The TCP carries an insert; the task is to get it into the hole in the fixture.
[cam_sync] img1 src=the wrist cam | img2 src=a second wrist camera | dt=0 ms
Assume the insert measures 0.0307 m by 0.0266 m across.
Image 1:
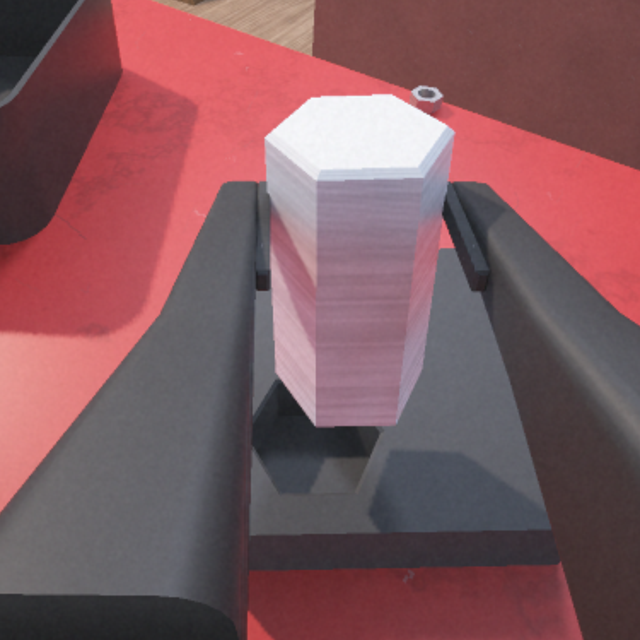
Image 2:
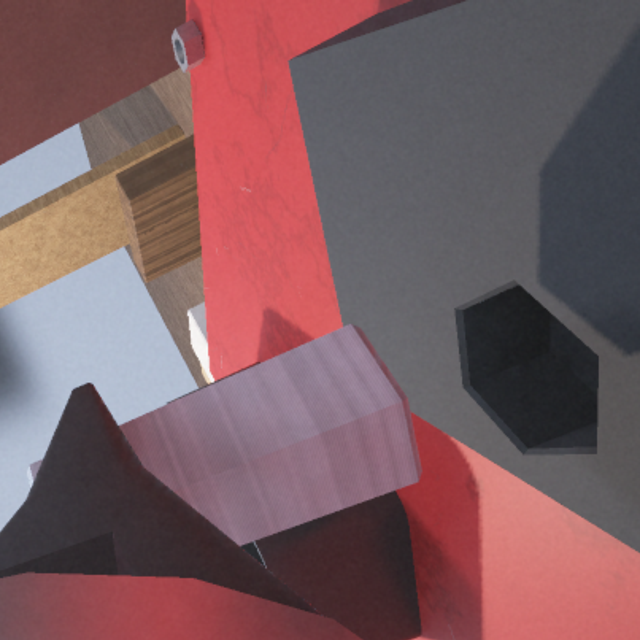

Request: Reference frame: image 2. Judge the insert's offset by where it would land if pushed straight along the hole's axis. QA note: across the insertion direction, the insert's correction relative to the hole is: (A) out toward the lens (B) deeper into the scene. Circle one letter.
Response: B

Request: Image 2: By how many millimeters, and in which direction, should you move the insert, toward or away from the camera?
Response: 3.7 mm away from the camera

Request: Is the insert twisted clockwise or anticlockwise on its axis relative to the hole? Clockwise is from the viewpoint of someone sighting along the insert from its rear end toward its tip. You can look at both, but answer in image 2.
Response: Clockwise

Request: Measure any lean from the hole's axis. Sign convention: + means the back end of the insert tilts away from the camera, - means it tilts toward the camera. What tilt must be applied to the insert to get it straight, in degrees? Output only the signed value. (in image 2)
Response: -6

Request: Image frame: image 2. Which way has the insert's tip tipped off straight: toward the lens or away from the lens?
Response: Toward the lens, by 6°.
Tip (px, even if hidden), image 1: (348, 375)
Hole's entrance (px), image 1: (313, 432)
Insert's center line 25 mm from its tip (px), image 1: (352, 286)
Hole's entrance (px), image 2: (519, 374)
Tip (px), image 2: (377, 400)
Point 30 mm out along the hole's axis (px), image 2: (342, 448)
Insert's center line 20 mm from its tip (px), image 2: (259, 448)
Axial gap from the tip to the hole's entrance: 22.8 mm
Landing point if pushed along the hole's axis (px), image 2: (517, 341)
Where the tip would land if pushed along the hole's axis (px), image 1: (340, 432)
